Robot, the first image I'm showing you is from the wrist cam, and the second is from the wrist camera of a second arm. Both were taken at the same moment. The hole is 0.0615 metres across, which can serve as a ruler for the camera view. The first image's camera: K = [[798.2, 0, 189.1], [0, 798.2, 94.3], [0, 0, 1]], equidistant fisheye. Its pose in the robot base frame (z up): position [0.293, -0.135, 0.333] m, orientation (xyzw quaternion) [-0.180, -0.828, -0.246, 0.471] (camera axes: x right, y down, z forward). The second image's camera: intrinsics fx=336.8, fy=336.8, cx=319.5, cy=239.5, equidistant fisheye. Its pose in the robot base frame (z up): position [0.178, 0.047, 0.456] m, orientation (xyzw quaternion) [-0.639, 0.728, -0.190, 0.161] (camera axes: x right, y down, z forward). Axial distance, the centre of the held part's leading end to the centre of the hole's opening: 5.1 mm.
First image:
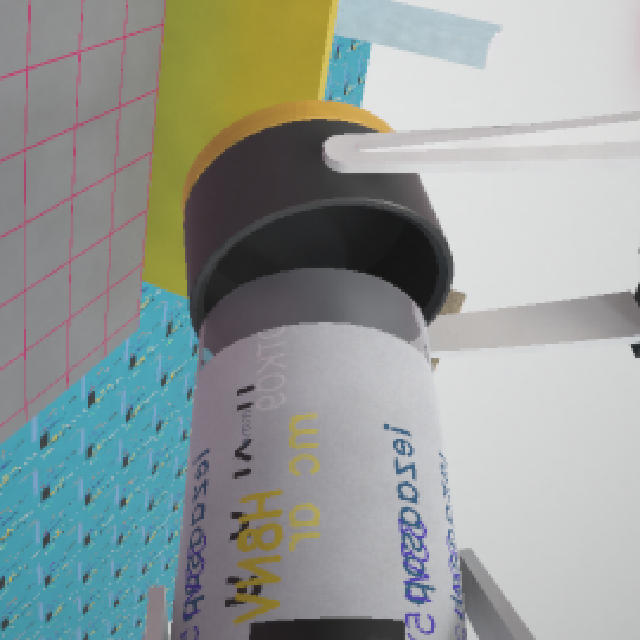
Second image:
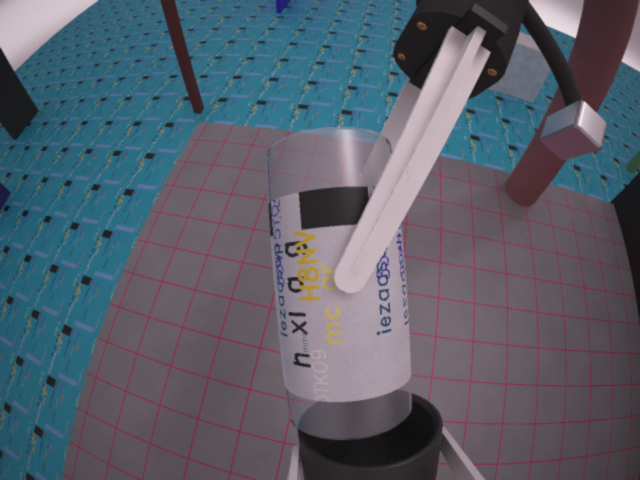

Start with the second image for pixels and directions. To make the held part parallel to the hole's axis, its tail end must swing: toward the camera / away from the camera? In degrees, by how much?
toward, 8 degrees
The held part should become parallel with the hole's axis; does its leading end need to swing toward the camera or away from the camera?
away
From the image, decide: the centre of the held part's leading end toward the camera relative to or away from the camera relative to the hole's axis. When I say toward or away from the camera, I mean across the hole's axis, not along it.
away
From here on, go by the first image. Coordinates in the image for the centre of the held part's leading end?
(312, 339)
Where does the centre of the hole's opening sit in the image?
(324, 301)
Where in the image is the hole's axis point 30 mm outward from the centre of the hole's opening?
(346, 395)
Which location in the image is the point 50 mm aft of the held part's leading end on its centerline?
(317, 512)
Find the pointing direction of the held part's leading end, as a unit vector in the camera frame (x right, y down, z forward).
[0.08, -0.55, 0.83]
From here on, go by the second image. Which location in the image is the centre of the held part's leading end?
(349, 411)
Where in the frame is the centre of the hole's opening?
(370, 421)
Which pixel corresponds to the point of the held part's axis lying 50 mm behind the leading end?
(342, 310)
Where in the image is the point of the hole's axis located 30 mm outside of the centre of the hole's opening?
(368, 367)
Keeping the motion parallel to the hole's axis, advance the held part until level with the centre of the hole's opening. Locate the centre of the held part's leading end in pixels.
(350, 420)
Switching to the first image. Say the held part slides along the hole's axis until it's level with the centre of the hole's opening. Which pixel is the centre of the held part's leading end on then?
(309, 325)
